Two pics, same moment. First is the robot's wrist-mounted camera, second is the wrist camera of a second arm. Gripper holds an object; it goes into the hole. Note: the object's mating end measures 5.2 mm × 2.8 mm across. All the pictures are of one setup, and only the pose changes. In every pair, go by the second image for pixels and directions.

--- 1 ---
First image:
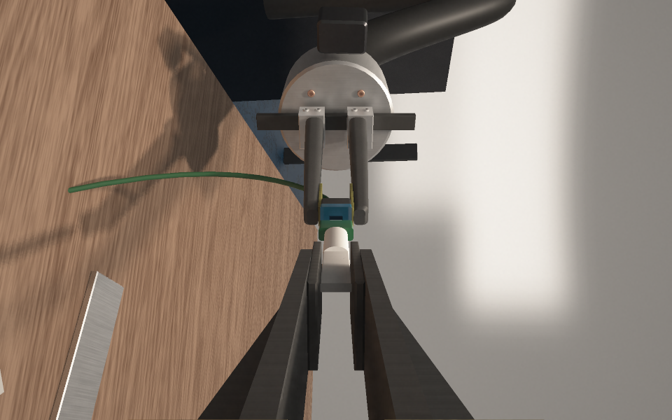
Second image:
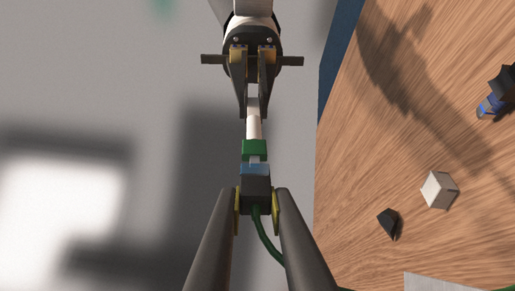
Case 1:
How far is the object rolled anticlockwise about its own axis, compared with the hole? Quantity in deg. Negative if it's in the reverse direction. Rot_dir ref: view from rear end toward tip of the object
0

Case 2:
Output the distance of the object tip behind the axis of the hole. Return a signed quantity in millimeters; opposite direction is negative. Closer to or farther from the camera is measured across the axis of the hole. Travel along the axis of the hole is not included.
0.0

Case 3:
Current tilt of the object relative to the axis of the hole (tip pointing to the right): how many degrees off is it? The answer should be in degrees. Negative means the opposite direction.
0

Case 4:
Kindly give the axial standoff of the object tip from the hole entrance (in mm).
5.9 mm

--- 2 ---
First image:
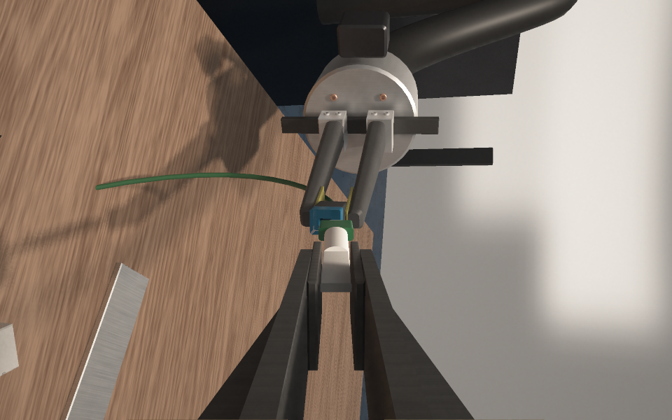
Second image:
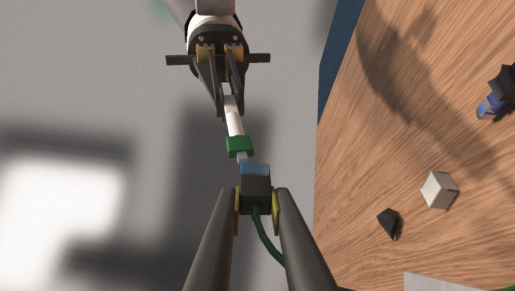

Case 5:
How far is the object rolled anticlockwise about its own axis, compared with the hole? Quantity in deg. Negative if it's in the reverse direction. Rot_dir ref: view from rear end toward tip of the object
0

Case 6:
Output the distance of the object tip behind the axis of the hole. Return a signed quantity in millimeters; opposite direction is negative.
-1.7

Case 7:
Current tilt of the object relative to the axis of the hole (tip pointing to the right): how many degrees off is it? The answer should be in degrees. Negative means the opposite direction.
9

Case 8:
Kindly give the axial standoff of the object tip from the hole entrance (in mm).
7.3 mm
